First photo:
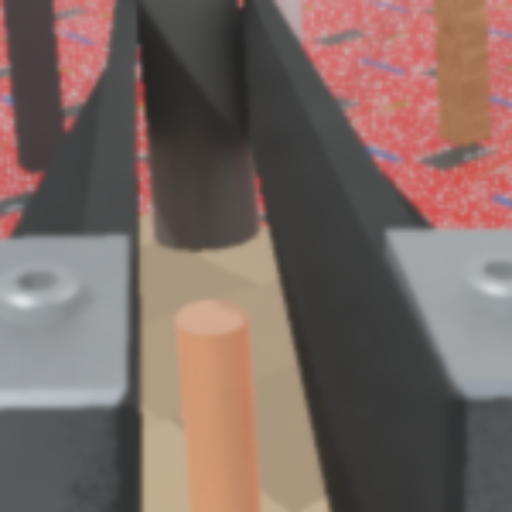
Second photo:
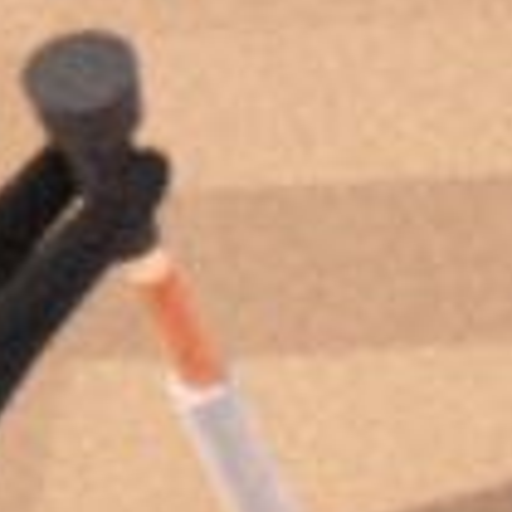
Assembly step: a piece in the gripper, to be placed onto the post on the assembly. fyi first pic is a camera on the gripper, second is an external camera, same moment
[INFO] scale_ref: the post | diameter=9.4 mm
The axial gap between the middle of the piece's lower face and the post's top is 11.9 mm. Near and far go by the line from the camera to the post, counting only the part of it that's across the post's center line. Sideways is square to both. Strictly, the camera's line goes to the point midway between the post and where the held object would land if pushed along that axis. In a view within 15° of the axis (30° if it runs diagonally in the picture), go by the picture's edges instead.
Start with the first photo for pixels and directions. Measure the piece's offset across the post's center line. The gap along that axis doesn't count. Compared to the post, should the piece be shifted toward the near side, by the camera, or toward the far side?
Toward the far side, 1.8 mm.
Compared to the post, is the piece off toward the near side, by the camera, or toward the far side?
Toward the near side, 1.8 mm.
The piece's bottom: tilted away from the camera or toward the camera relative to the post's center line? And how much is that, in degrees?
7.4 degrees toward
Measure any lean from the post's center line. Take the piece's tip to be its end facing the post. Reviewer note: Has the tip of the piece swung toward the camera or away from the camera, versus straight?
The tip has swung 7.4° toward the camera.
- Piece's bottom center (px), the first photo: (207, 235)
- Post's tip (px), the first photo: (212, 316)
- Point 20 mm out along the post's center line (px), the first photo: (201, 169)
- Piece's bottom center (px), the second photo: (128, 240)
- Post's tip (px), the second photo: (147, 265)
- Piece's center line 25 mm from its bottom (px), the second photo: (105, 161)
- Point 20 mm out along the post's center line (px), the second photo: (123, 212)
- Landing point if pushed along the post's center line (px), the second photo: (142, 271)
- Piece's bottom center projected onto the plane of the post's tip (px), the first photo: (213, 323)
